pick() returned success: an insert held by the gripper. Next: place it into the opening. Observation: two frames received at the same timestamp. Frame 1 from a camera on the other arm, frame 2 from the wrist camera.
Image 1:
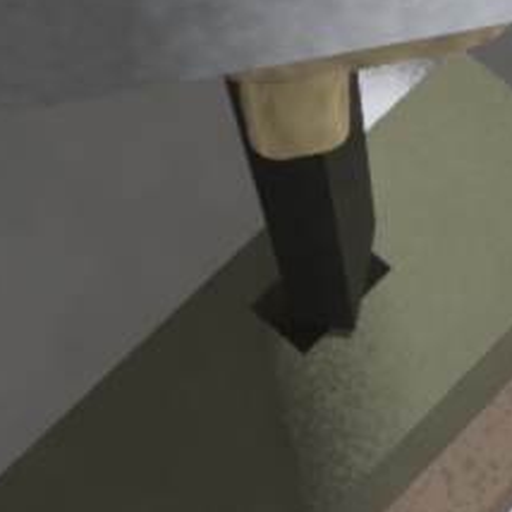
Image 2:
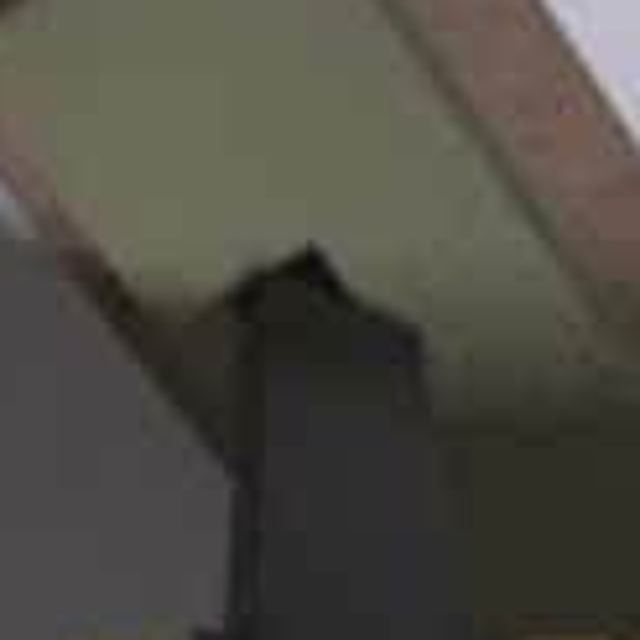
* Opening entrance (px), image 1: (321, 287)
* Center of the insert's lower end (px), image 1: (335, 273)
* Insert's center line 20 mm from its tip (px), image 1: (318, 186)
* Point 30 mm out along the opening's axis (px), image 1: (307, 141)
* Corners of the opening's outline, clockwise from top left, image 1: (248, 307), (337, 222), (392, 268), (304, 355)
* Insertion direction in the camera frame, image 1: [-0.01, 0.31, 0.95]
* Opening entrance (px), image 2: (322, 341)
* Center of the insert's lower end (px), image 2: (329, 338)
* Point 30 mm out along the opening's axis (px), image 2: (310, 474)
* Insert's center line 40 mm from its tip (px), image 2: (338, 564)
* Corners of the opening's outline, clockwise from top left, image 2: (225, 299), (312, 239), (417, 382), (331, 439)
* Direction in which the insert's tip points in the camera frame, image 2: [-0.04, -0.48, 0.88]
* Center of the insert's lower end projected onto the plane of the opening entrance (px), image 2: (331, 321)
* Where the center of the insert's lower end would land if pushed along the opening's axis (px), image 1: (336, 290)
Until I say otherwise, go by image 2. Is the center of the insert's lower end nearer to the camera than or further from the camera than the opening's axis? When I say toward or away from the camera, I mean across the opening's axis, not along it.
Nearer
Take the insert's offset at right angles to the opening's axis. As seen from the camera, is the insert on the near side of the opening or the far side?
near
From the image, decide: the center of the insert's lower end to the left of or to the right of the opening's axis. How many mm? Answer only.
Right, 0.6 mm
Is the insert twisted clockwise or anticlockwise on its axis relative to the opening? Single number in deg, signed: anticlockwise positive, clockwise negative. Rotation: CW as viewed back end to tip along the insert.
32
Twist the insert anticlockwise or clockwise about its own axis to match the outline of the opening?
Clockwise
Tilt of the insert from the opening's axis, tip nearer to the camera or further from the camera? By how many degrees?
Nearer, 3 degrees
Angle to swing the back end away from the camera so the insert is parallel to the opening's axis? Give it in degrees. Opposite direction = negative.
-3
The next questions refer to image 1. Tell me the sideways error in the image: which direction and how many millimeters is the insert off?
Right, 1.7 mm
